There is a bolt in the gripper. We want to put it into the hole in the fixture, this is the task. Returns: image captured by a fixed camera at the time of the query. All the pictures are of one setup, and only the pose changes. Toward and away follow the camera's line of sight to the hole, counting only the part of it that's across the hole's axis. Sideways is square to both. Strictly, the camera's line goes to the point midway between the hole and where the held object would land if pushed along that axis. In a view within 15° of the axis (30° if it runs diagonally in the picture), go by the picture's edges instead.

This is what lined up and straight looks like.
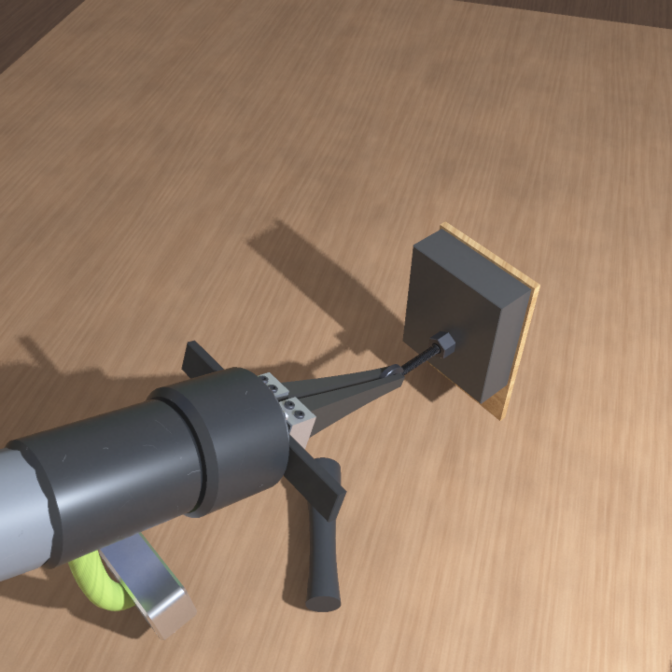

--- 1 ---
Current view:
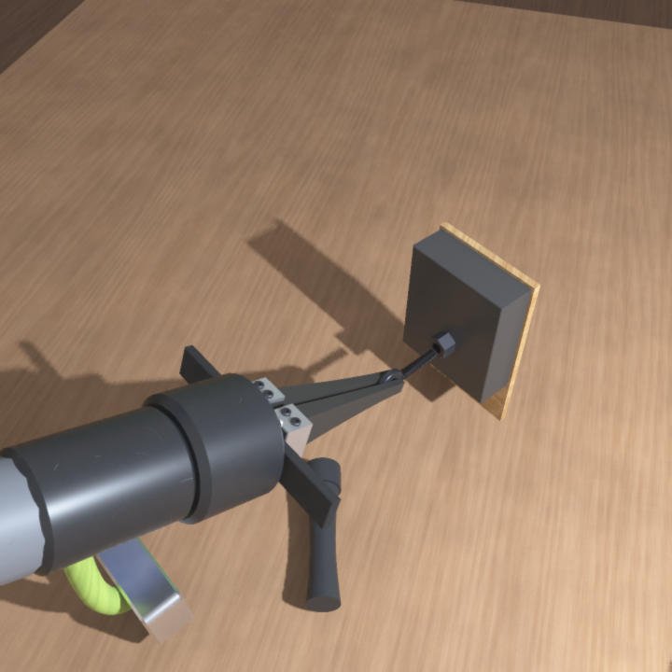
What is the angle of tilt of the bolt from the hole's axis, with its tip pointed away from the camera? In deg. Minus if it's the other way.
3
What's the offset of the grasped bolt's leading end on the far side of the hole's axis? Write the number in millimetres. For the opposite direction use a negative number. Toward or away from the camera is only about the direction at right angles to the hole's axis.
1
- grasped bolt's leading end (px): [433, 352]
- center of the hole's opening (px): [436, 348]

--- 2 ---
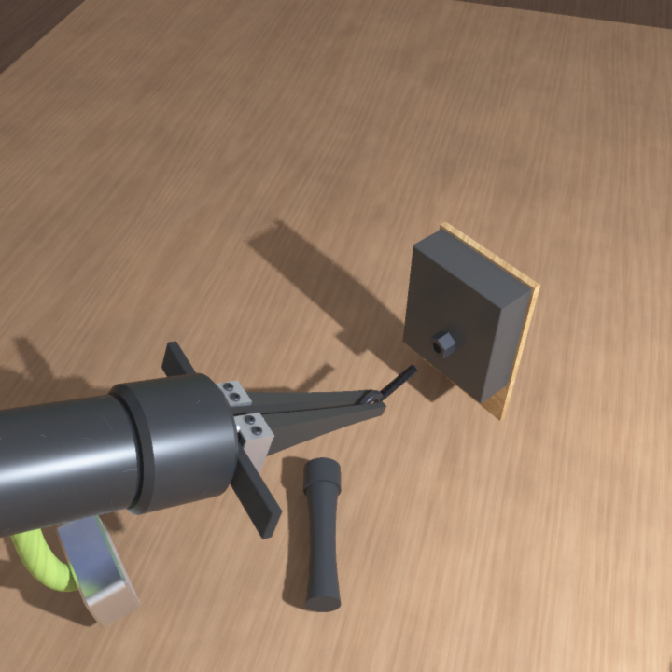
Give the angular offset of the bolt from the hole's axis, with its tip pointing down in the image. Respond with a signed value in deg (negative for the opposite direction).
-5
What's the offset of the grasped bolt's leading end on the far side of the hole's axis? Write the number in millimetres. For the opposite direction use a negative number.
5
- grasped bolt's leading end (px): [414, 368]
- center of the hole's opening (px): [436, 348]

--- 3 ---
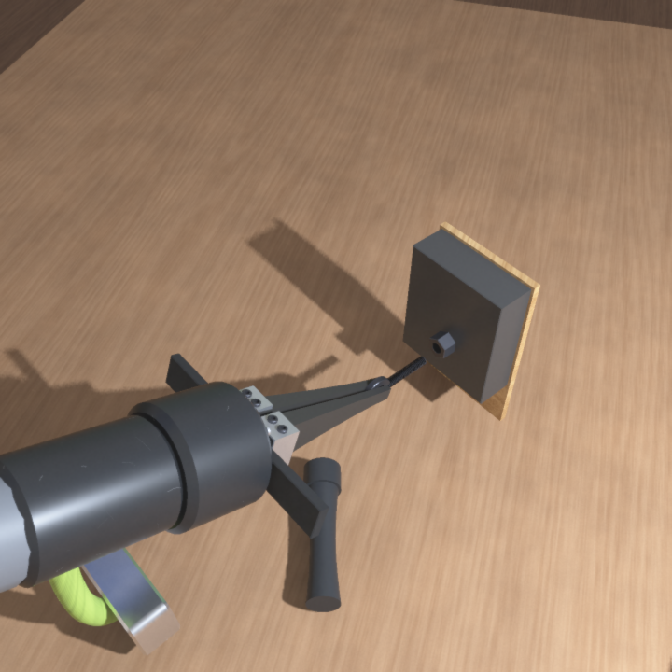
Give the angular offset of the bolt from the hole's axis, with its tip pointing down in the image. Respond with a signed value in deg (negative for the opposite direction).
0
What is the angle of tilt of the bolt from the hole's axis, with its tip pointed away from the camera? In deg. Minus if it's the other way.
0
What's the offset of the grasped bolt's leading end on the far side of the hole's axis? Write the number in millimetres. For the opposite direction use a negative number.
3
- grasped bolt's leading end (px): [423, 360]
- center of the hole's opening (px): [436, 348]

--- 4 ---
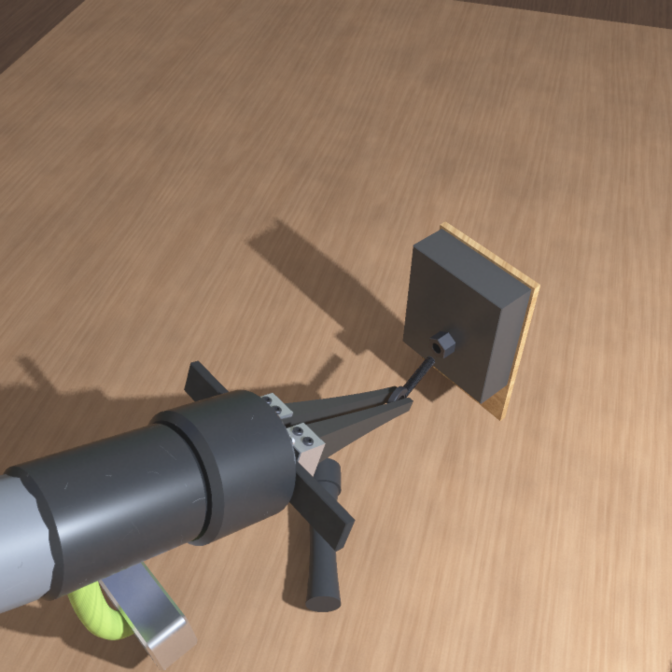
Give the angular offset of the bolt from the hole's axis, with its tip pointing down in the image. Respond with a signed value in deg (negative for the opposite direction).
-14
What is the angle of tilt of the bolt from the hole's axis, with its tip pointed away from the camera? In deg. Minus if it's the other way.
4
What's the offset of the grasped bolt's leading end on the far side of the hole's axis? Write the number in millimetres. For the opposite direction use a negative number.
-2
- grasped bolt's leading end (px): [431, 359]
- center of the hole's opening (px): [436, 348]
